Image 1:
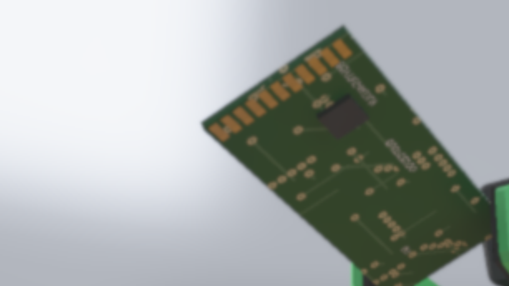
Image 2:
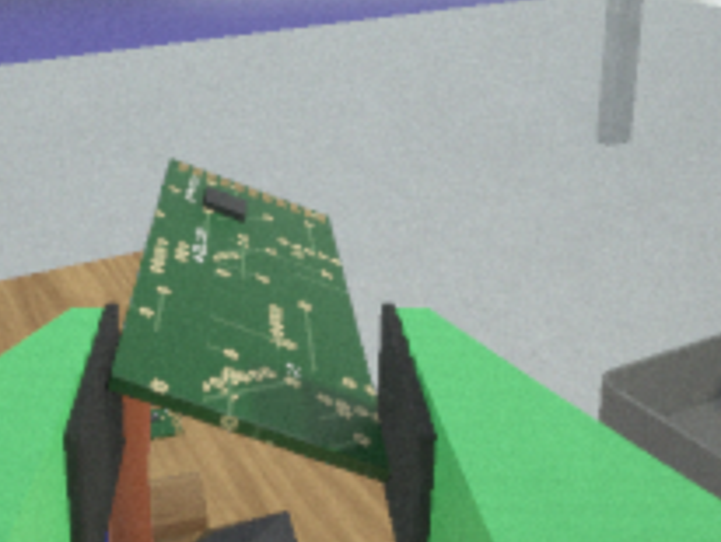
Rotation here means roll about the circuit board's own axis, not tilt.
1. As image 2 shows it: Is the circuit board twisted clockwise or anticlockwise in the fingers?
Clockwise
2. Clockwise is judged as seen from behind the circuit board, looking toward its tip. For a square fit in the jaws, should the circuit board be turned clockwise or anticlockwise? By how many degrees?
21° anticlockwise
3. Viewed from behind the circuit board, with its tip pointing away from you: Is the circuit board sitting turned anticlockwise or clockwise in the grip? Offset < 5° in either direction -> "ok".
Clockwise
